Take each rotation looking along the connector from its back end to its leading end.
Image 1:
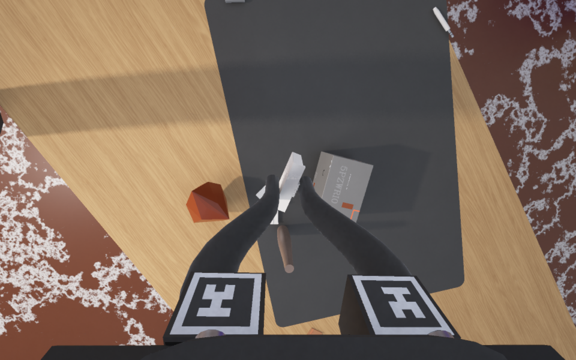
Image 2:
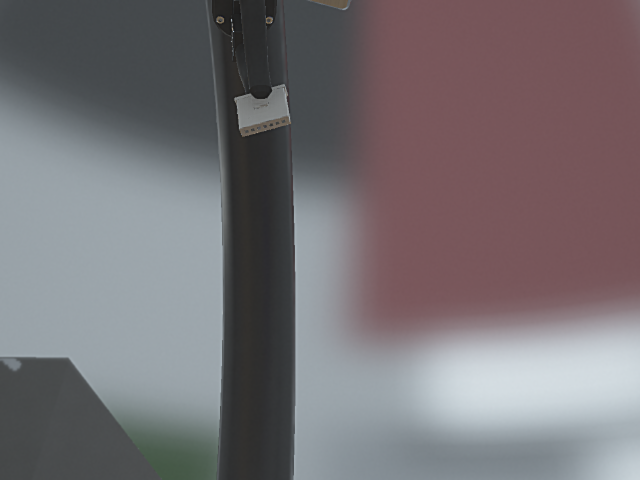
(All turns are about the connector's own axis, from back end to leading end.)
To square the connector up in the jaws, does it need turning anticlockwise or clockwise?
Anticlockwise
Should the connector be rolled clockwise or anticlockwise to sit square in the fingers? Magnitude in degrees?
Anticlockwise, 19°
